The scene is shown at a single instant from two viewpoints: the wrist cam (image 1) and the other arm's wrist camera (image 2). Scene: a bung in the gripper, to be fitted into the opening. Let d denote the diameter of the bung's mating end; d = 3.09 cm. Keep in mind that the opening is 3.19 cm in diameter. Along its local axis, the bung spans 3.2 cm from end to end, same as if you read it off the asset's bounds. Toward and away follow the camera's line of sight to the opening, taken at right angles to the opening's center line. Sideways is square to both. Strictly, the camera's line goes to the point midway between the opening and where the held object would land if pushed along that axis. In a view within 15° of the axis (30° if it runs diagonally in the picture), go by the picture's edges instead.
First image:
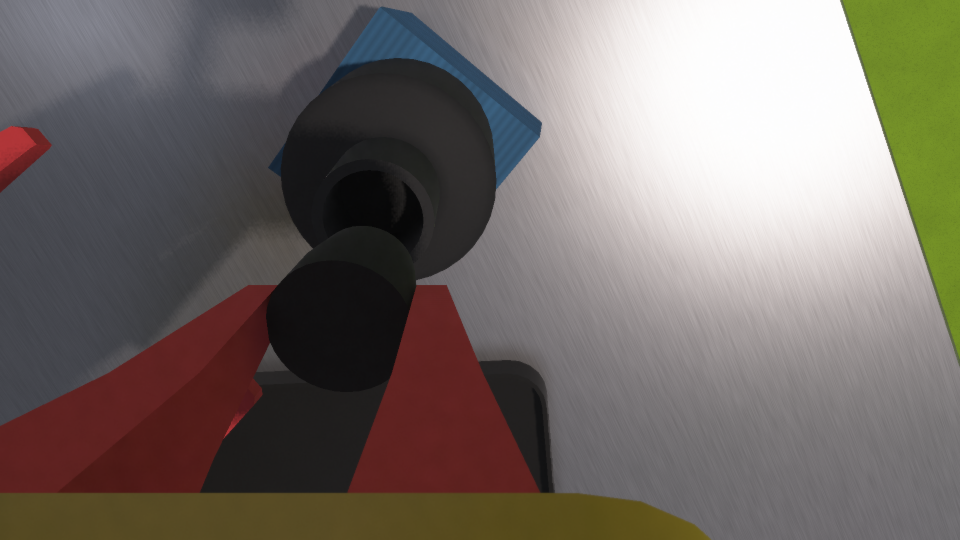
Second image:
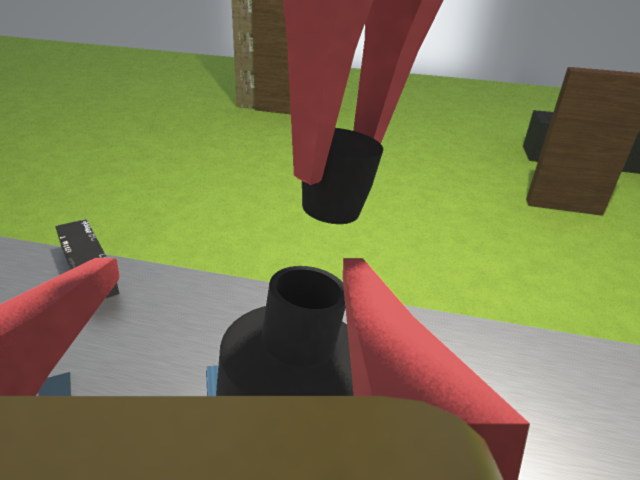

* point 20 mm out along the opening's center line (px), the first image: [363, 241]
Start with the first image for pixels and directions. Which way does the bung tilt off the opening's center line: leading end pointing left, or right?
right
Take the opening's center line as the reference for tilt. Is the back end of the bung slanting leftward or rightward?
It slants leftward.
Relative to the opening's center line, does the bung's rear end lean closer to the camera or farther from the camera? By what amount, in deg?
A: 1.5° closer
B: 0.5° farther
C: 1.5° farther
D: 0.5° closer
C
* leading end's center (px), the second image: [330, 209]
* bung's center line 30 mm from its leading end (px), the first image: [341, 325]
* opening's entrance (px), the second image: [309, 288]
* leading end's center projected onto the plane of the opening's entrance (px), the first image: [385, 221]
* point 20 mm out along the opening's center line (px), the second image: [316, 253]
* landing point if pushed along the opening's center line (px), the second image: [315, 285]
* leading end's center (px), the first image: [365, 272]
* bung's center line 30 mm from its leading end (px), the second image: [343, 145]
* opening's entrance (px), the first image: [373, 219]
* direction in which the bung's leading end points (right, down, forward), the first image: [0.04, -0.39, 0.92]
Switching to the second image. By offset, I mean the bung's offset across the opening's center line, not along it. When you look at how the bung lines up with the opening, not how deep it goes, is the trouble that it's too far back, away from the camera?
Yes
